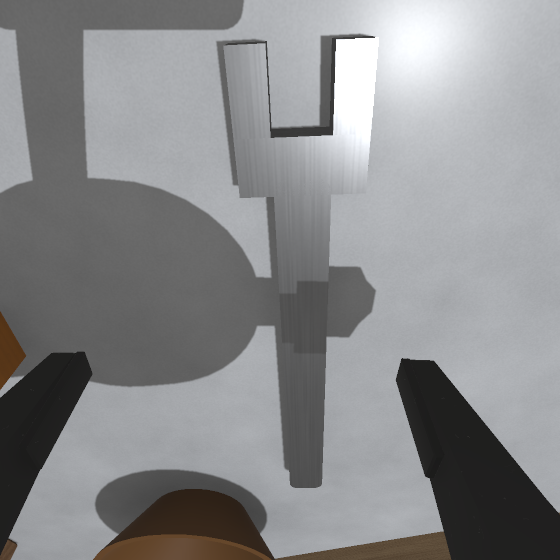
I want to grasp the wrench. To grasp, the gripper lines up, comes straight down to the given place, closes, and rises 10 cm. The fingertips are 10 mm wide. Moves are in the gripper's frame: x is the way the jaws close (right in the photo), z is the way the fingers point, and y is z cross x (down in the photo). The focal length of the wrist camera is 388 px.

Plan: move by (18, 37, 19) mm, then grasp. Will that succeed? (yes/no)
no

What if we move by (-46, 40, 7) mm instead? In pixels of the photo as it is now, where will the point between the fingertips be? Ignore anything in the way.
(125, 424)

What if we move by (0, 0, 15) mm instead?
(247, 330)
